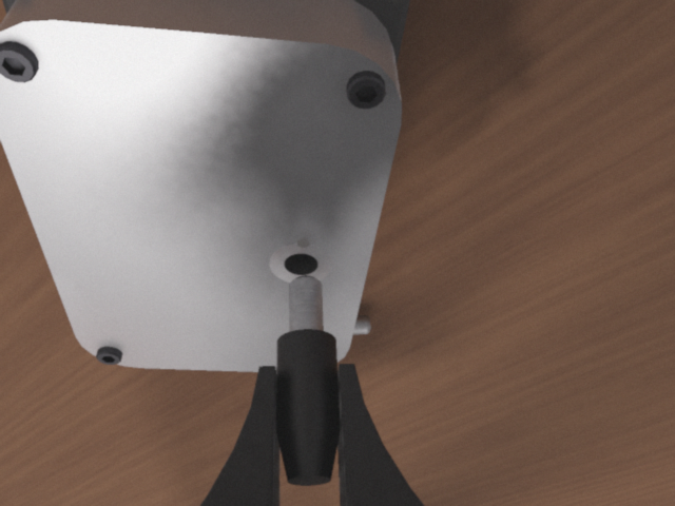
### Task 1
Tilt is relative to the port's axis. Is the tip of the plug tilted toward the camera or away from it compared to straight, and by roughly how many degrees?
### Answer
Toward the camera, 8.3°

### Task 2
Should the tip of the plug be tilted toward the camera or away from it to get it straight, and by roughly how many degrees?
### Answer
Away from the camera, 8.3°

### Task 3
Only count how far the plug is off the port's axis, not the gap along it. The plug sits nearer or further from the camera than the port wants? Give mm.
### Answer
Further, 1.8 mm.

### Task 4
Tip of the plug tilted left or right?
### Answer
Left

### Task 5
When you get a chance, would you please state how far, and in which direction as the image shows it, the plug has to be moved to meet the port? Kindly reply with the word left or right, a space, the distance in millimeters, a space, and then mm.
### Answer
left 0.8 mm
